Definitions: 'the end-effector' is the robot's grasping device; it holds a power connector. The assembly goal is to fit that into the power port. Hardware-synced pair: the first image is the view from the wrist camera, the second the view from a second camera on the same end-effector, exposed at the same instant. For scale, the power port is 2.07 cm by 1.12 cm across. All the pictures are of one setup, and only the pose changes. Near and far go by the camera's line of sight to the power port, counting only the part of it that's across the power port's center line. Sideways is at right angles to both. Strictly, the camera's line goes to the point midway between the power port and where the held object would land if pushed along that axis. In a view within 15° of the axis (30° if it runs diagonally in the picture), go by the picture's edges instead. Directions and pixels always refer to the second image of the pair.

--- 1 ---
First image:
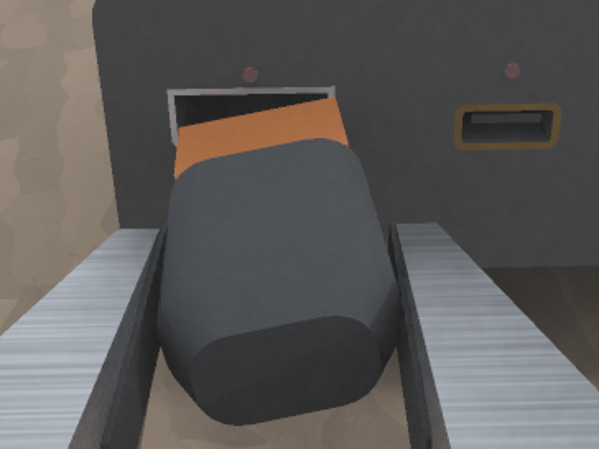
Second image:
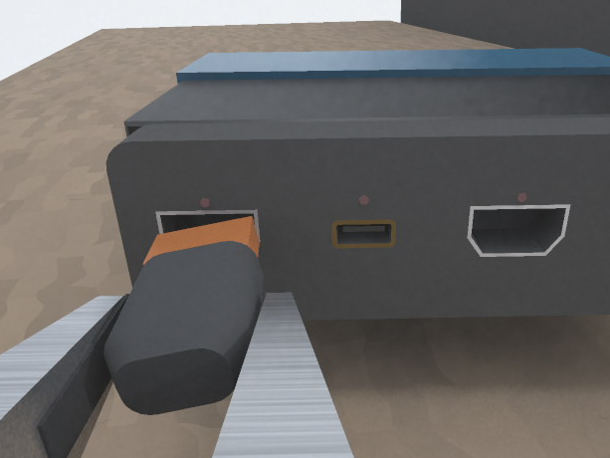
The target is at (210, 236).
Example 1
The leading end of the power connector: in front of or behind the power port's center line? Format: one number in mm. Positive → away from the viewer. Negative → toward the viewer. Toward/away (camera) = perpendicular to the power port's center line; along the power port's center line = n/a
-1.8

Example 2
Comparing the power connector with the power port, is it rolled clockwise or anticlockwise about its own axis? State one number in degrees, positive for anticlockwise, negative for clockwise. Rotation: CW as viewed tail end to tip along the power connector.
9

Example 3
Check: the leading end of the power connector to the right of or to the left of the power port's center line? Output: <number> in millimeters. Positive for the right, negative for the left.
1.3

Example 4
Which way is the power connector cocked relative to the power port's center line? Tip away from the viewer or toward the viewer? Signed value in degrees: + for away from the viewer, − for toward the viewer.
2
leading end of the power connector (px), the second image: (212, 246)
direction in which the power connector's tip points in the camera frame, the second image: [-0.10, -0.44, 0.89]

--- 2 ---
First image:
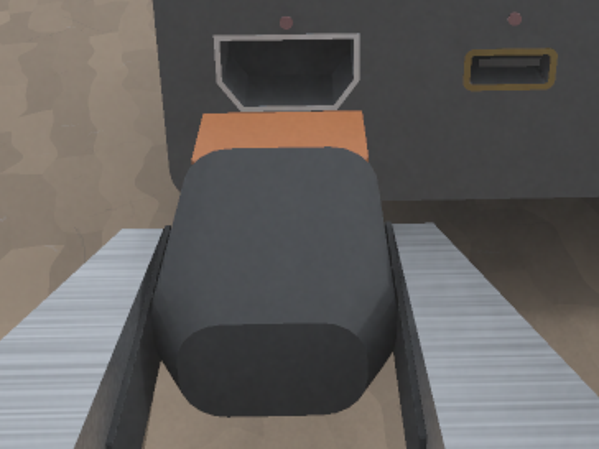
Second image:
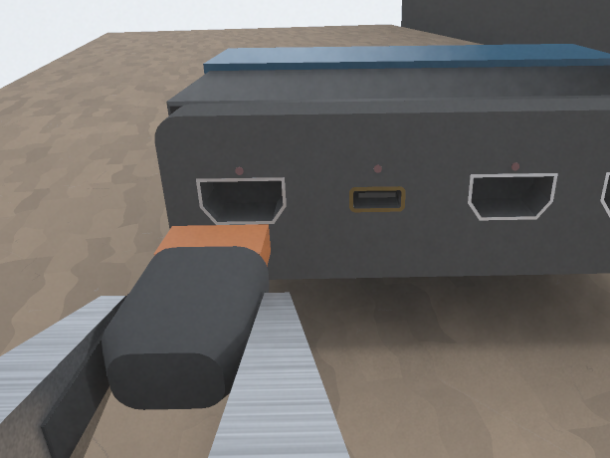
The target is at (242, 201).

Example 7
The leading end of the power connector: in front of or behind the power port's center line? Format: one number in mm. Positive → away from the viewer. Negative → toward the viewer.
0.0

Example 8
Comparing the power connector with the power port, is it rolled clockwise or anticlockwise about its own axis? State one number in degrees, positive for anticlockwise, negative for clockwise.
0

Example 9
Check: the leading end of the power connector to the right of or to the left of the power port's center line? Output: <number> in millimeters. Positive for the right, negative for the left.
0.0

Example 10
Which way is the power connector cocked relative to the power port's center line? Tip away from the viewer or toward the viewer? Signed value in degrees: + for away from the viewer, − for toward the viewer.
0
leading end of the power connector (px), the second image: (223, 247)
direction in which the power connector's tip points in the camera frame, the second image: [-0.02, -0.43, 0.90]

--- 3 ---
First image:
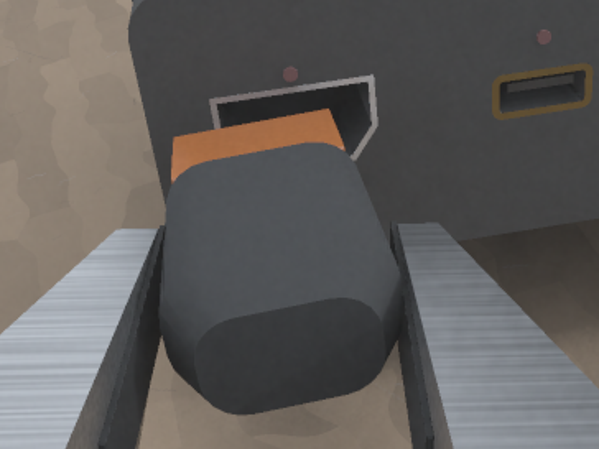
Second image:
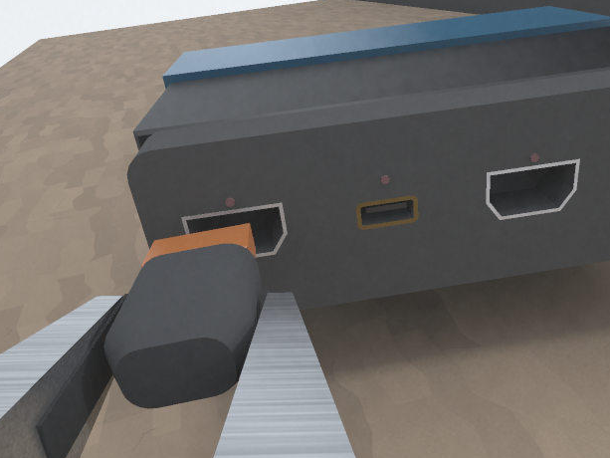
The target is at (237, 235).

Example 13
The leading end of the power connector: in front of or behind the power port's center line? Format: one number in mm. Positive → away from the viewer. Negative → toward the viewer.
1.7

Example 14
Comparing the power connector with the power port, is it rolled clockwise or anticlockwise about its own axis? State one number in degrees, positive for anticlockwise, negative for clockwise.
2

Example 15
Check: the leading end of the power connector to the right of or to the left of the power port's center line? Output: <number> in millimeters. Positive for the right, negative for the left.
-5.6

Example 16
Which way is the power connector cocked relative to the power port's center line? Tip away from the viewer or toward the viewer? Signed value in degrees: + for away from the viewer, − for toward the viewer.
6
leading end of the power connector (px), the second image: (208, 253)
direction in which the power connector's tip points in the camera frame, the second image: [-0.14, -0.37, 0.92]

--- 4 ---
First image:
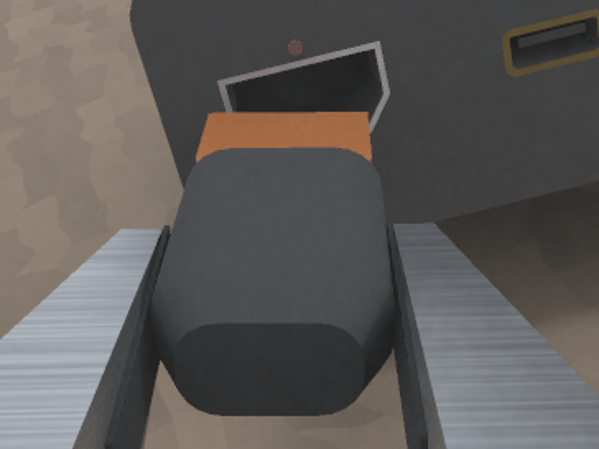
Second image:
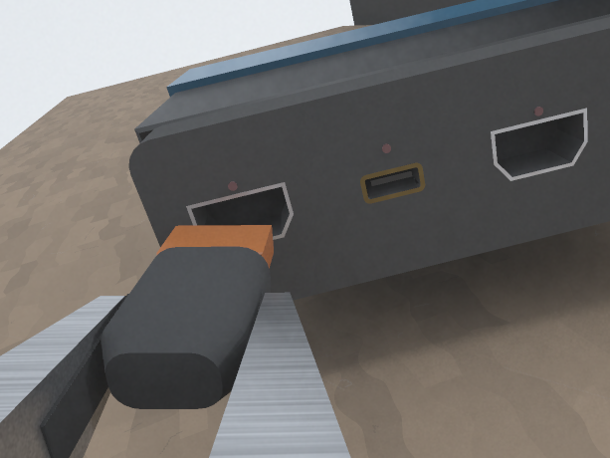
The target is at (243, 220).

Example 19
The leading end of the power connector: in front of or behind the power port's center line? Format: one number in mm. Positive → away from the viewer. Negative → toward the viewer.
3.6

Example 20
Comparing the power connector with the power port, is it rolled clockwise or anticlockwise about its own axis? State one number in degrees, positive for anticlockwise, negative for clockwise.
-12

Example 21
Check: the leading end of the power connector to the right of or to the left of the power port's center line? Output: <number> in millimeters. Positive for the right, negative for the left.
-2.6

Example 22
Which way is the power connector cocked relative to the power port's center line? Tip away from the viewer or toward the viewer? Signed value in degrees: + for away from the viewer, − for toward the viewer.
-3
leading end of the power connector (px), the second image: (226, 247)
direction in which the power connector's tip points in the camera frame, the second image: [0.00, -0.43, 0.90]

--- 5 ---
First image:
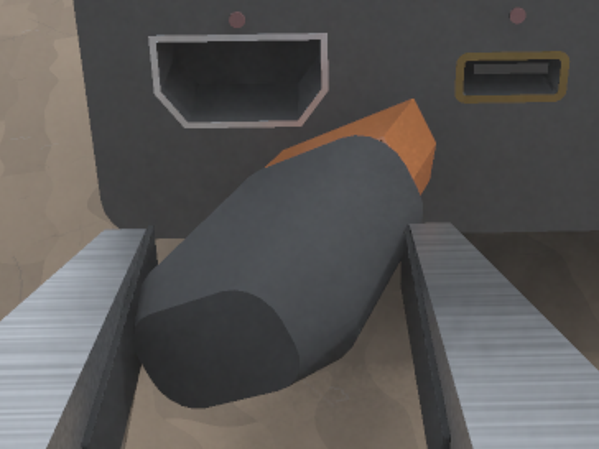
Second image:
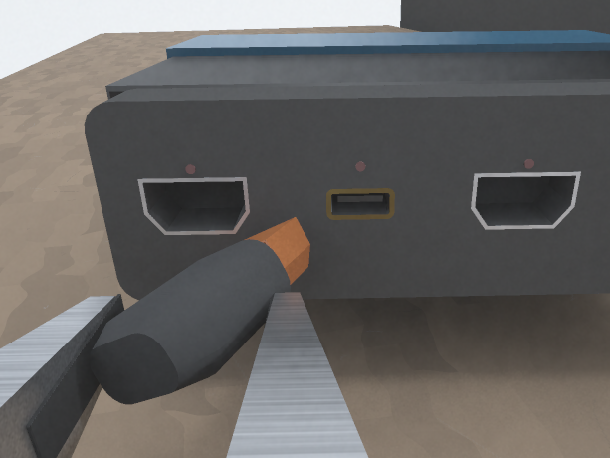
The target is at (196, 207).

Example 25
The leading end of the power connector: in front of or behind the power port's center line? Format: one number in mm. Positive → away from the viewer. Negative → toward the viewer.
1.8

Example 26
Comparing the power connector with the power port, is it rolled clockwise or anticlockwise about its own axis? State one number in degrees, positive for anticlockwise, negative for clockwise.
29

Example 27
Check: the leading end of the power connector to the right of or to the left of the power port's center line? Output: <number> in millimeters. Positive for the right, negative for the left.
18.2
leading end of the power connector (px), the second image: (271, 254)
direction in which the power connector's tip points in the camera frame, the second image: [0.35, -0.36, 0.86]
